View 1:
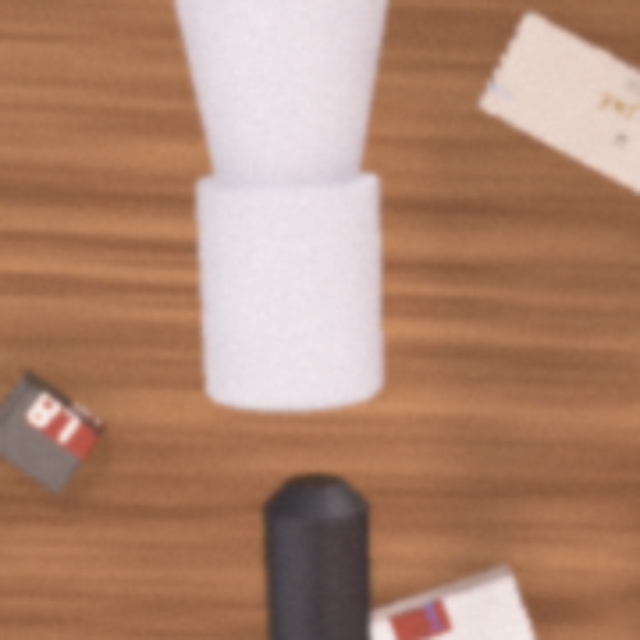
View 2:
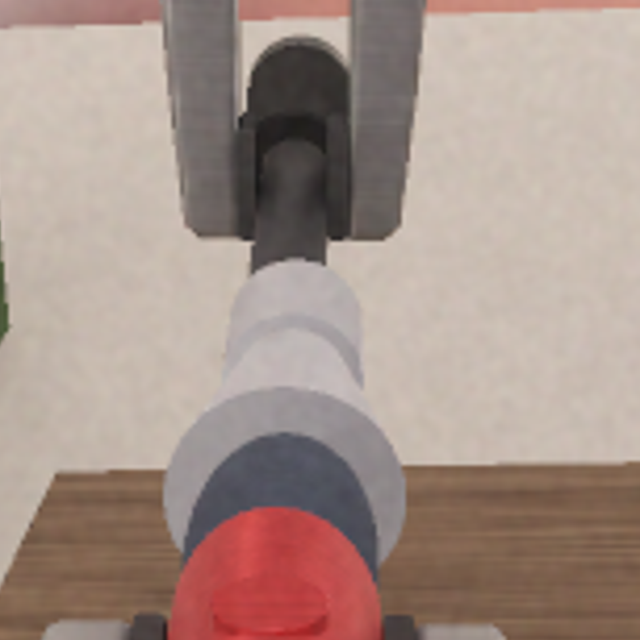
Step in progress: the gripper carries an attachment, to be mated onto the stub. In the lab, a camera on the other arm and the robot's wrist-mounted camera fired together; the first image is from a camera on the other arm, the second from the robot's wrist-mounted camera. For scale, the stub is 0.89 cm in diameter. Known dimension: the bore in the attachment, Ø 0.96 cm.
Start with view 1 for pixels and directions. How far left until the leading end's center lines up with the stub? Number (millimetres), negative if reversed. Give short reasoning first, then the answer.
Leading end at (294, 389), stub at (314, 480)
Gap along the axis ≈ 8.0 mm
Pushed straight on, it lands at (297, 485)
Its miss has a component of 17.4 px left
Scale that way ≈ 12.25 px/mm
Offset = 17.4 / 12.25 = 1.4 mm
Answer: -1.4
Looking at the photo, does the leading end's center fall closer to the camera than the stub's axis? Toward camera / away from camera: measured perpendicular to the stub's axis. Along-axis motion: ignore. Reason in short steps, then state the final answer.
View 1: leading end at (294, 389), stub at (314, 480)
View 2: leading end at (296, 321), stub at (285, 306)
Let g be the gap along the axis, d the offset away from view 1's camera, and s the offset to the right in view 1
s ≈ -1.4 mm
In view 1 it looks 7.3 mm out along the axis: 0.96 g + 0.27 d = 7.3
In view 2 it looks 1.6 mm out along the axis: 0.36 g + 0.93 d + 0.09 s = 1.6
Solving: g = 7.9 mm, d = -1.2 mm
Answer: Yes
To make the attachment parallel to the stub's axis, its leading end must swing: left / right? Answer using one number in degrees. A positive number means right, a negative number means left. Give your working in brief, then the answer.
Leading end at (294, 389)
20 mm back along its center line: (286, 136)
If it were straight, that would be at (285, 136)
The difference has a component of 0.3 px right
At about 12.98 px/mm, that's 0.3 / 12.98 = 0.0 mm
Its rear end leans asin(0.0 / 20) = 0° that way
Answer: 0
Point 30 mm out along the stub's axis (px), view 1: (303, 107)
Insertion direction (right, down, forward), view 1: [0.02, 0.96, 0.29]
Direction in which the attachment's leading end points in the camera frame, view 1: [0.02, 0.95, 0.31]
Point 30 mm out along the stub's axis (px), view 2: (277, 415)
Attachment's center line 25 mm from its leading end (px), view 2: (290, 412)
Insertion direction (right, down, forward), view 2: [0.00, -0.35, 0.94]
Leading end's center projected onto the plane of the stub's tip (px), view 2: (297, 295)
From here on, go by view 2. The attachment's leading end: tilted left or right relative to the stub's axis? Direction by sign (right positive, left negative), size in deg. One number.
0
